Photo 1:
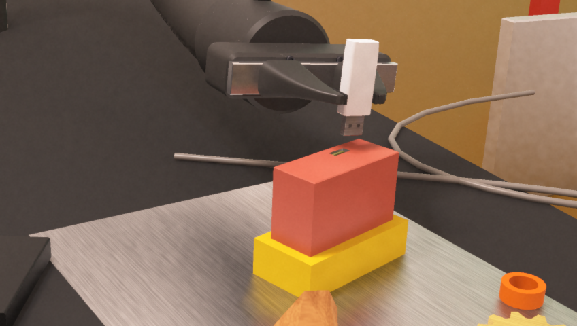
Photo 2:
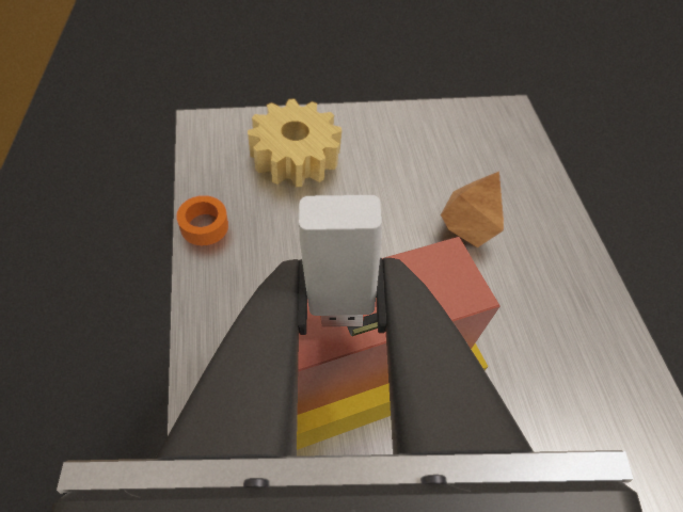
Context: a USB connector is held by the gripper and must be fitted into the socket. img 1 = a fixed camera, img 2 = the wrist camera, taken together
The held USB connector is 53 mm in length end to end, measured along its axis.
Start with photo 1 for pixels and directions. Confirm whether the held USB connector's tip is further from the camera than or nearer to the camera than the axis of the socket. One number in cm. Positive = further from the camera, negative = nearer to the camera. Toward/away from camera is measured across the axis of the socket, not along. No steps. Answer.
+0.70
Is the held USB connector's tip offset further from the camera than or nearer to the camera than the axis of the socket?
Further
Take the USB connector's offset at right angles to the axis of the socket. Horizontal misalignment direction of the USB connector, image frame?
right
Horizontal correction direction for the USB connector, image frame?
left
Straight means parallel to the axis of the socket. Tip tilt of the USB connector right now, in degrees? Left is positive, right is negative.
+3°
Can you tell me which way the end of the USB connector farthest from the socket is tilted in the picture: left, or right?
Right
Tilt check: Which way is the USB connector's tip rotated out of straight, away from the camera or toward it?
The tip is rotated 4° toward the camera.
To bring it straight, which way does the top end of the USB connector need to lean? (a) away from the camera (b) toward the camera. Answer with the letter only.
b
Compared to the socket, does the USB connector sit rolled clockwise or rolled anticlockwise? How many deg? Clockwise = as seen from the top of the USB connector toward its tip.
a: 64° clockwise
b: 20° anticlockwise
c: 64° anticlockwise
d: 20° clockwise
d
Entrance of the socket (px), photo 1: [339, 151]
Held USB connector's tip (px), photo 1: [350, 134]
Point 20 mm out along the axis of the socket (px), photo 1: [341, 117]
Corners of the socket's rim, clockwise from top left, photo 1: [328, 153], [343, 148], [350, 150], [335, 155]
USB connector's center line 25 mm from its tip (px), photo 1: [356, 90]
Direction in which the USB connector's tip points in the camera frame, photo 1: [-0.10, 0.95, 0.30]
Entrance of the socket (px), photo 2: [367, 323]
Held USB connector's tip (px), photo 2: [342, 319]
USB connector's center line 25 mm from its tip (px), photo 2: [341, 277]
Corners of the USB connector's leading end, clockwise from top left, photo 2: [321, 313], [362, 312], [362, 326], [321, 327]
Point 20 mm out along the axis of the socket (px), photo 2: [375, 291]
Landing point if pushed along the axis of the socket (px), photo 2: [340, 332]
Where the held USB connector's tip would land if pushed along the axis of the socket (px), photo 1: [349, 148]
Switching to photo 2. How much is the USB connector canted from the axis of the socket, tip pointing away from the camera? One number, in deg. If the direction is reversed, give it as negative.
+3
